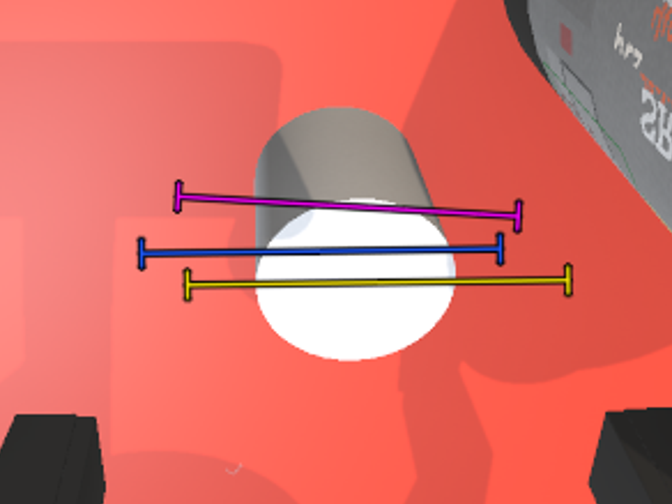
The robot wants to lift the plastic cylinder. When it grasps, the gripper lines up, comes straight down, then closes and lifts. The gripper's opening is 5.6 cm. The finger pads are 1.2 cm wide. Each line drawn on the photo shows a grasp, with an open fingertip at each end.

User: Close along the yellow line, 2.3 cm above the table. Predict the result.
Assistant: It's held firmly, and lifts cleanly.
